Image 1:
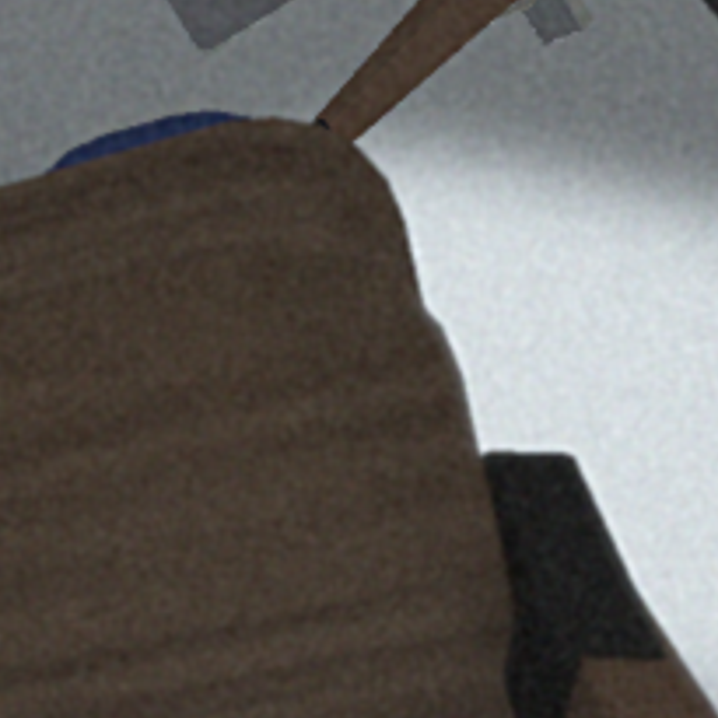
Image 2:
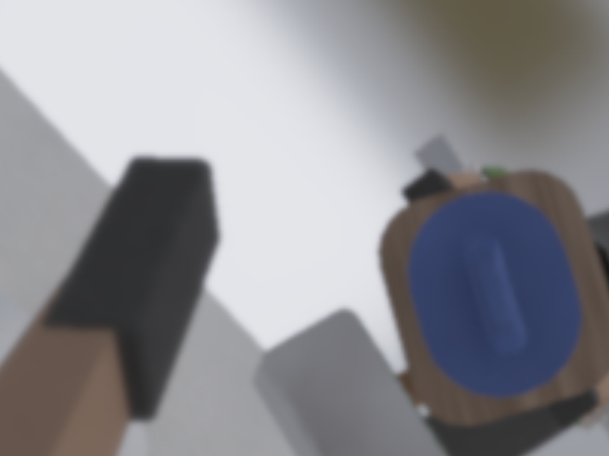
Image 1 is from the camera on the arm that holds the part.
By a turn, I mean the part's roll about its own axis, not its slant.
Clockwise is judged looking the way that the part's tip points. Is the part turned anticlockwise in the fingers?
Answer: Yes
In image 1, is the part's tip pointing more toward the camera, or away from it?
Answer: Away
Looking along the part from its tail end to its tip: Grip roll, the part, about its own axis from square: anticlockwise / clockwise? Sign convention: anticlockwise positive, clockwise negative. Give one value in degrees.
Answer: 18.3
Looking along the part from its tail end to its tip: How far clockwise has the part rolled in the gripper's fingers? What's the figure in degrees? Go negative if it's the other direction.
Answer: -18.3
